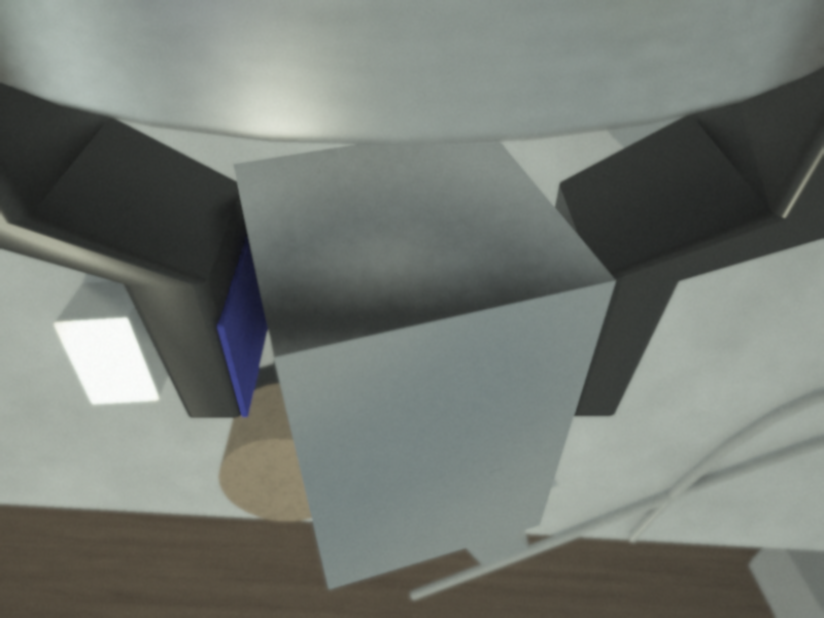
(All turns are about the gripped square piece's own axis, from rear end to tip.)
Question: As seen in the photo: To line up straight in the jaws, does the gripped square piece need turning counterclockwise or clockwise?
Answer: clockwise
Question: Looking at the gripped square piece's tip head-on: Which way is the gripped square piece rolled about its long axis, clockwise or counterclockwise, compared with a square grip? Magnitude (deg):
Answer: 17° clockwise
